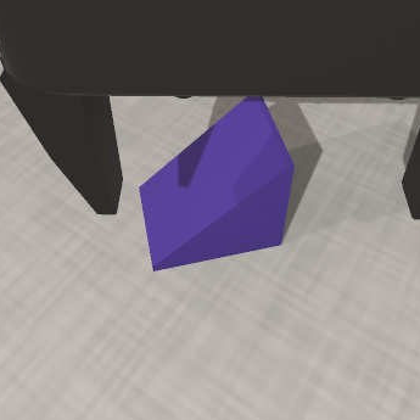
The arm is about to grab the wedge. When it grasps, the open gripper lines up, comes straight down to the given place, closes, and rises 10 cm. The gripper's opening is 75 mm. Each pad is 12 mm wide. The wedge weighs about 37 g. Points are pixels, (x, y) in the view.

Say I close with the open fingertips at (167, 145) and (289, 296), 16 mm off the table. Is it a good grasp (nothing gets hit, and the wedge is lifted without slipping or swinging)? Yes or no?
Yes
